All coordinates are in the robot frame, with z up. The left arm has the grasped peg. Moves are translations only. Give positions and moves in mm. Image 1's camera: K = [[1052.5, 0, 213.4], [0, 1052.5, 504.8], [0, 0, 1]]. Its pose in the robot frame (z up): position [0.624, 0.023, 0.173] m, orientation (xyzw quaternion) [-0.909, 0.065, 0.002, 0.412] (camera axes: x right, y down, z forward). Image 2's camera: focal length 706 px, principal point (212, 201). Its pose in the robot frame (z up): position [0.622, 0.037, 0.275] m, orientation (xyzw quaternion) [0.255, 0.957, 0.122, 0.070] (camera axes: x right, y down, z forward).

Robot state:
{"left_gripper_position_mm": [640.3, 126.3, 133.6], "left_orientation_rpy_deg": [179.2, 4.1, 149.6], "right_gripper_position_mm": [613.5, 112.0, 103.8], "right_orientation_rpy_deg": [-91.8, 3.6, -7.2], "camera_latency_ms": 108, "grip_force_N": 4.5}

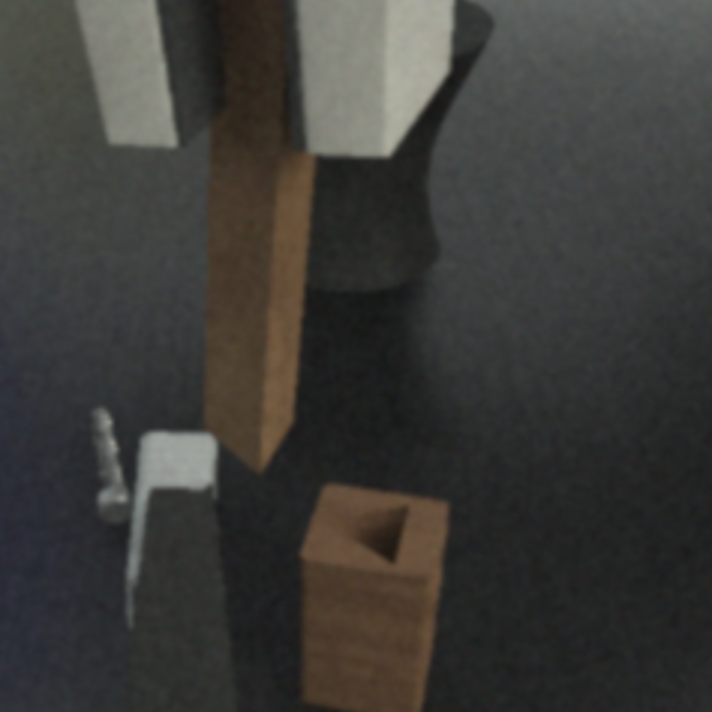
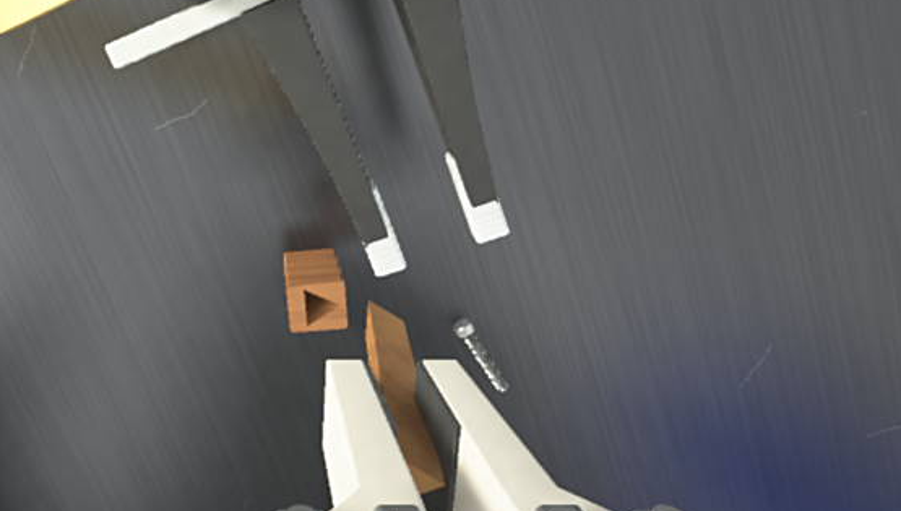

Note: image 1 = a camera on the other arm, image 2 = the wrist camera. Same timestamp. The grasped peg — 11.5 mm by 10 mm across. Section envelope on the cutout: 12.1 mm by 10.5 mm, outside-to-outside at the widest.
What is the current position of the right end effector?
[613.5, 112.0, 103.8]
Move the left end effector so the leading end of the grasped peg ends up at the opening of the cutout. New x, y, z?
[655.5, 119.8, 121.5]
